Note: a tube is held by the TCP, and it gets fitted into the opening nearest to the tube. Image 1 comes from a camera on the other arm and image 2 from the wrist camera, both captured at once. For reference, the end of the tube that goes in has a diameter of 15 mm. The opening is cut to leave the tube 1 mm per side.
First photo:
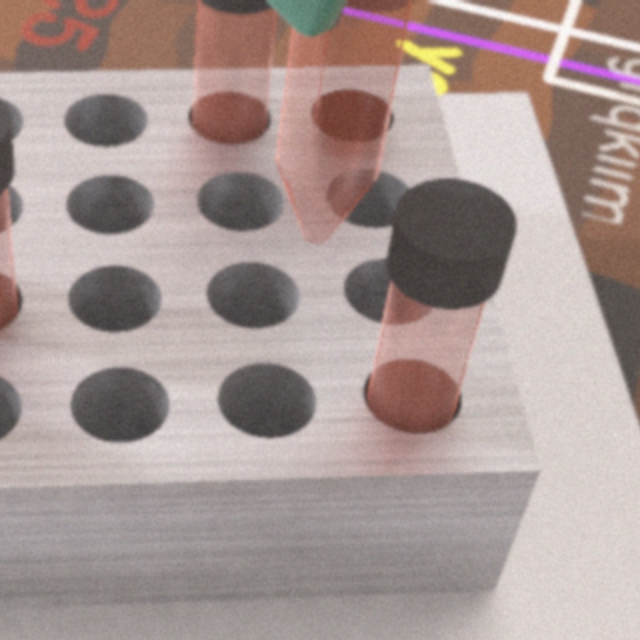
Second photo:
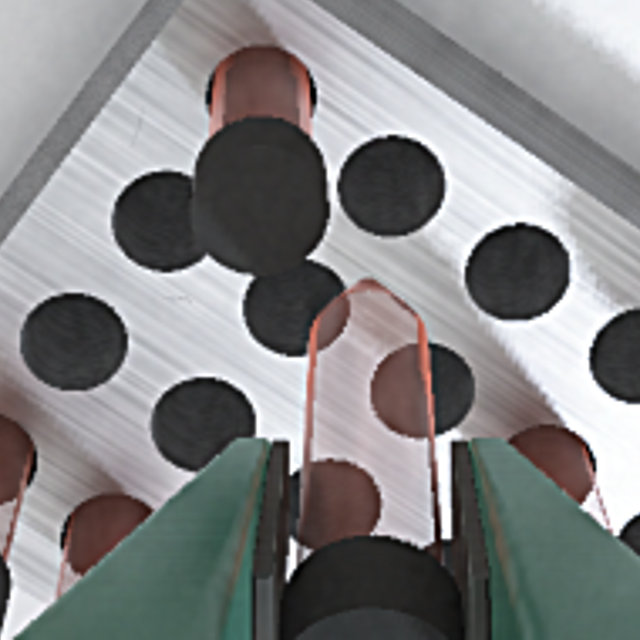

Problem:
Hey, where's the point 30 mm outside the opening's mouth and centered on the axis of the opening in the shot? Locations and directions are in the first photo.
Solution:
x=282, y=272

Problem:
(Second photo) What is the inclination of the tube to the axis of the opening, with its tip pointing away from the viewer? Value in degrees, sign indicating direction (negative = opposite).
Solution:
-1.3

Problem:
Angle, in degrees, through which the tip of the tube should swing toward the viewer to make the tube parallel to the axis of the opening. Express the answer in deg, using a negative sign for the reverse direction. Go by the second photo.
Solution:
-1.3

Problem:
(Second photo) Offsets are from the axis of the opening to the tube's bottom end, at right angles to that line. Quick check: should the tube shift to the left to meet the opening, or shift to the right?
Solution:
It should shift to the right.

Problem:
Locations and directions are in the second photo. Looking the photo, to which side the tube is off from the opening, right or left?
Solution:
Left

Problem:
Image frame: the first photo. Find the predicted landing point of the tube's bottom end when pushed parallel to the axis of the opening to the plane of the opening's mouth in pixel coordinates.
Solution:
x=294, y=386

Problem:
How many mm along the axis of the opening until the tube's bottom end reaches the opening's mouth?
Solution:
34.6 mm

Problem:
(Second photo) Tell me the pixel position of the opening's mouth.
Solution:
x=391, y=186

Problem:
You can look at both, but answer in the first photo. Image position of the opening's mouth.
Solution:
x=267, y=399

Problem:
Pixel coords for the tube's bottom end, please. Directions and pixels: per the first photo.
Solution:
x=315, y=236

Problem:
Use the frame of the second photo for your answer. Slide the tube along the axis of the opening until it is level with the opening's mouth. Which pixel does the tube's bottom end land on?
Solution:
x=354, y=183

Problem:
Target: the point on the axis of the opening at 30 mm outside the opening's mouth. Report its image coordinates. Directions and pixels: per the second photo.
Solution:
x=407, y=277

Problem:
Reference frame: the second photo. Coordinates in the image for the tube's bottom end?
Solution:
x=367, y=290

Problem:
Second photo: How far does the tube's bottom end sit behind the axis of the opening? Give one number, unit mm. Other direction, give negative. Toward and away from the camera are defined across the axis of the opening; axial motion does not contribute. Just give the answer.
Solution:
-1.5

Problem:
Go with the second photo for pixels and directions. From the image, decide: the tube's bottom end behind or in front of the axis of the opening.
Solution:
in front

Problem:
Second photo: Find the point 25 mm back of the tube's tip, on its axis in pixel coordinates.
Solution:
x=369, y=396

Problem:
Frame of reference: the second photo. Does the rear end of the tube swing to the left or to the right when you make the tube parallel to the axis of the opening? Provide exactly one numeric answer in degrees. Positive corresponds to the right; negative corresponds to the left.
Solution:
3.3

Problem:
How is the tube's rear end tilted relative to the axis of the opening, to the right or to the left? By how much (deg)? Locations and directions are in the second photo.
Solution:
left, 3.3 degrees

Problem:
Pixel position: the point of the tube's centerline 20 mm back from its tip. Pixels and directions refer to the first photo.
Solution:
x=333, y=126
